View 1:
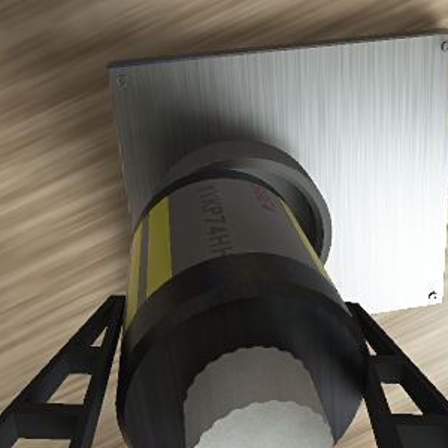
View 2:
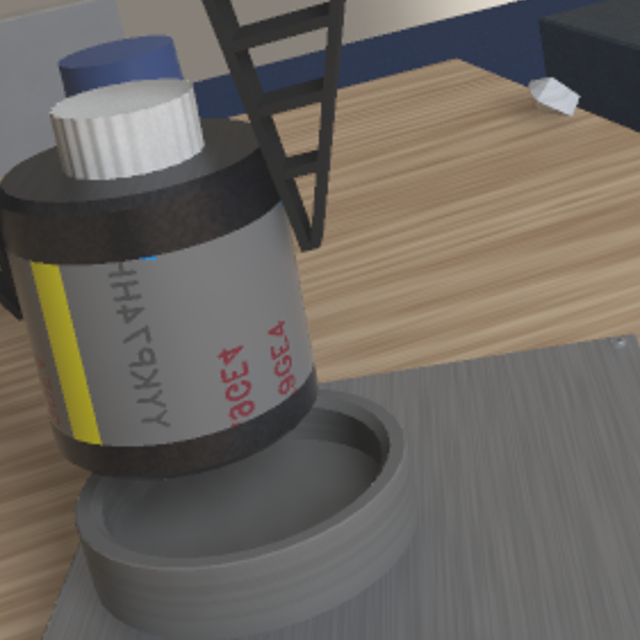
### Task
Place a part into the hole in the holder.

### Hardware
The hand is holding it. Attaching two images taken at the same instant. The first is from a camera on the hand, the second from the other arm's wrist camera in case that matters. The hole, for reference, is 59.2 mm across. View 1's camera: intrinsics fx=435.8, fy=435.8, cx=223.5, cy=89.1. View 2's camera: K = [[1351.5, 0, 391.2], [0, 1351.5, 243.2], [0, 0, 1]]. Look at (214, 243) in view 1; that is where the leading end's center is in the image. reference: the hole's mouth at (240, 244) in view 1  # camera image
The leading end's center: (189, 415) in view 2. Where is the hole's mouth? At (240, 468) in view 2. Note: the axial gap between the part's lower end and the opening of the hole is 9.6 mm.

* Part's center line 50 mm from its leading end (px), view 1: (242, 369)
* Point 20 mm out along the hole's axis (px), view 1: (250, 281)
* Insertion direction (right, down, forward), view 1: [-0.11, -0.25, 0.96]
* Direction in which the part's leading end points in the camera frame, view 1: [-0.15, -0.24, 0.96]
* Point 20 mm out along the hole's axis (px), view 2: (219, 383)
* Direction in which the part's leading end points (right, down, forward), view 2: [0.14, 0.93, 0.35]
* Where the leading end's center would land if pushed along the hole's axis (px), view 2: (200, 454)
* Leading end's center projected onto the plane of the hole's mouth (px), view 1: (212, 227)
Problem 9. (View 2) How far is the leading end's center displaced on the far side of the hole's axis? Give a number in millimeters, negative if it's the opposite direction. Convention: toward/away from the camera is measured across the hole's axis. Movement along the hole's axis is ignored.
+11
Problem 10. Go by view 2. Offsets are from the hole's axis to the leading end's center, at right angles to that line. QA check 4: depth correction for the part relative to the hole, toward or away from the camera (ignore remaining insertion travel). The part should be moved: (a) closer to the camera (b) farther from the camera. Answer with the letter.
a
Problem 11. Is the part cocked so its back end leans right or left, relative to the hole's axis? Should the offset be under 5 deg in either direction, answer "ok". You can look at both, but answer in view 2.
ok
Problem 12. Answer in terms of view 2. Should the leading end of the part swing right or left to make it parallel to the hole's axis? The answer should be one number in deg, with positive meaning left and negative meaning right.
-2
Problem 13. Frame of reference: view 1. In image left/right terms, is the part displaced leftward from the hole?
Yes
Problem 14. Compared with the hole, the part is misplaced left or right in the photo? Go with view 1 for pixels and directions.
Left
